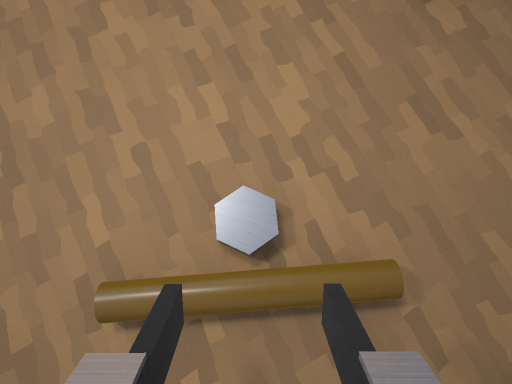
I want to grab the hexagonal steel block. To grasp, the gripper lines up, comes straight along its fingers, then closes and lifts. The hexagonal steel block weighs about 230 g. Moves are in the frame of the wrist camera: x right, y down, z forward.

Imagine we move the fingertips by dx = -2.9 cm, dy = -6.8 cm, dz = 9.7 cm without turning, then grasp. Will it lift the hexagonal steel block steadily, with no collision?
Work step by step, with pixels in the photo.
Open fingertips: [173, 163] and [255, 163]
Their height above the table: 3.0 cm
Way in: clear.
Between the pads: nothing. They close 1.6 cm to the side of it.
Answer: No.

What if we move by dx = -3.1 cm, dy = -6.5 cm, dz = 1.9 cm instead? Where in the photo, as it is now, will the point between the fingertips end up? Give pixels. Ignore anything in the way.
[188, 155]

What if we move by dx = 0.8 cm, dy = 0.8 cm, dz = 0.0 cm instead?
[270, 322]

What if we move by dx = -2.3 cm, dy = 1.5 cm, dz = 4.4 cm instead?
[211, 302]

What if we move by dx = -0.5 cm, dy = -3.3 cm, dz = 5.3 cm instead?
[245, 215]

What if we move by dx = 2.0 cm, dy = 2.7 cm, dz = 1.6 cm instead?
[295, 349]

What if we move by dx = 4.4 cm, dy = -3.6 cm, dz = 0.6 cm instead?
[351, 216]

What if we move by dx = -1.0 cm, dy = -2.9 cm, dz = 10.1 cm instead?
[240, 217]
